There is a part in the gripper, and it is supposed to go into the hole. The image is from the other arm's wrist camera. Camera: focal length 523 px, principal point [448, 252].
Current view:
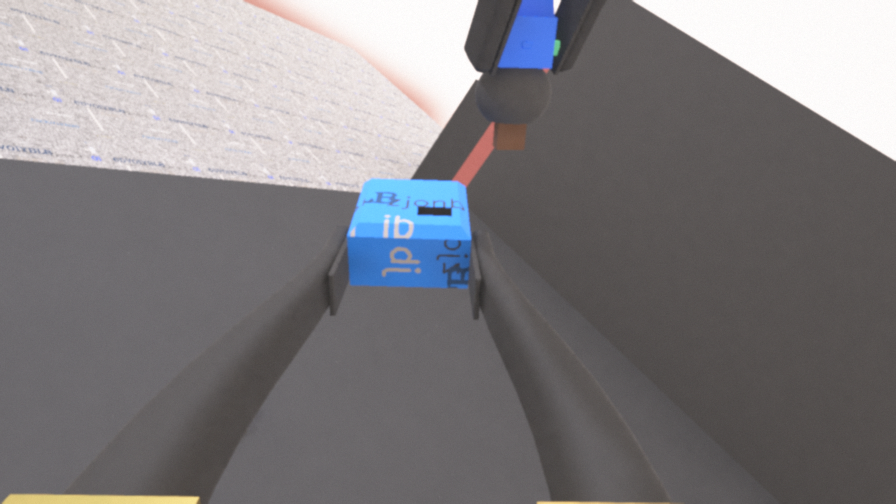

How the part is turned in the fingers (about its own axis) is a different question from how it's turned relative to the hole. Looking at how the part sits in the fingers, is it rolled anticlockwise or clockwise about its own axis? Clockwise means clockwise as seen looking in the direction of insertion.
Clockwise
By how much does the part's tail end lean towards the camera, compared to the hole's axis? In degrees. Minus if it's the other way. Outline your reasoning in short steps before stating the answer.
Leading end at [508, 148]
30 mm back along its center line: [519, 28]
If it were straight, that would be at [520, 29]
The difference has a component of 1.5 px further from the camera
At about 0.57 px/mm, that's 1.5 / 0.57 = 2.6 mm
Its tail end leans asin(2.6 / 30) = 5° that way, so its leading end points nearer to the camera
Answer: -5
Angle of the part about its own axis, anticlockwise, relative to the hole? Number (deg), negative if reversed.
9
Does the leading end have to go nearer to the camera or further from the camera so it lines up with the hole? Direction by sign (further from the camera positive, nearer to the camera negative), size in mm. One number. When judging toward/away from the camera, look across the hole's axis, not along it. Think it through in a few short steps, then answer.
Leading end at [508, 148], hole at [434, 211]
Gap along the axis ≈ 9.6 mm
Pushed straight in, it lands at [504, 181]
Its miss has a component of 34.6 px further from the camera
Scale that way ≈ 1.54 px/mm
Offset = 34.6 / 1.54 = 22.5 mm
Answer: -22.5
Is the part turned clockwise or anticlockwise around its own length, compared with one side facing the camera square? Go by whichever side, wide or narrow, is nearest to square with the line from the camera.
Anticlockwise
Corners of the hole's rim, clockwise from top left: [417, 206], [451, 207], [452, 216], [417, 215]
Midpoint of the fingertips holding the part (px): [516, 64]
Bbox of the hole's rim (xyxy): [417, 206, 452, 216]
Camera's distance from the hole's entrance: 12.9 cm
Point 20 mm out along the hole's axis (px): [437, 131]
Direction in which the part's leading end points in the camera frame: [-0.04, 0.91, 0.42]
